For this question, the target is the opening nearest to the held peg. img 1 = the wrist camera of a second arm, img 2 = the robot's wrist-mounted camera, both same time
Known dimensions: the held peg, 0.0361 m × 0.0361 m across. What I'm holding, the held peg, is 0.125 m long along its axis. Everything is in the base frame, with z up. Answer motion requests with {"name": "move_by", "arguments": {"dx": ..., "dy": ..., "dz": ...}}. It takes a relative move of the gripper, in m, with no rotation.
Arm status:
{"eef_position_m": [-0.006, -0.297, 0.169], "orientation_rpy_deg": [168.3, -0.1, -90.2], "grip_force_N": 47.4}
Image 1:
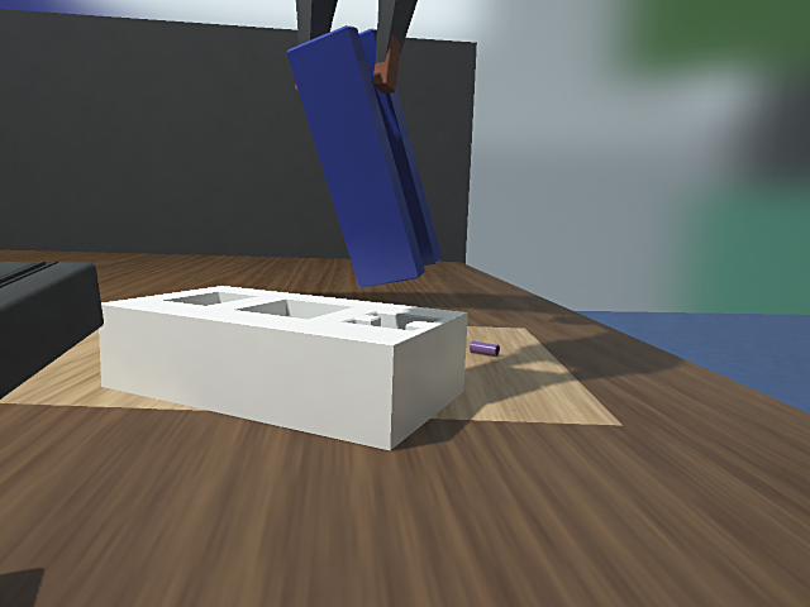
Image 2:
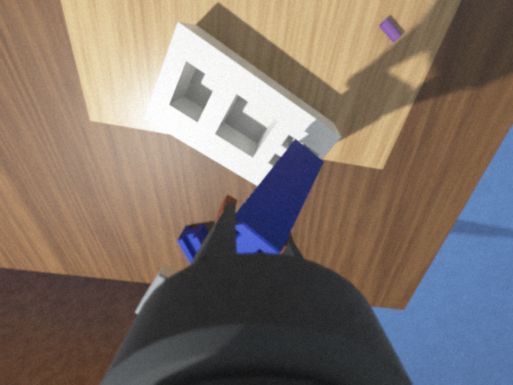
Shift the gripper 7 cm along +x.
{"name": "move_by", "arguments": {"dx": 0.070, "dy": 0.000, "dz": 0.000}}
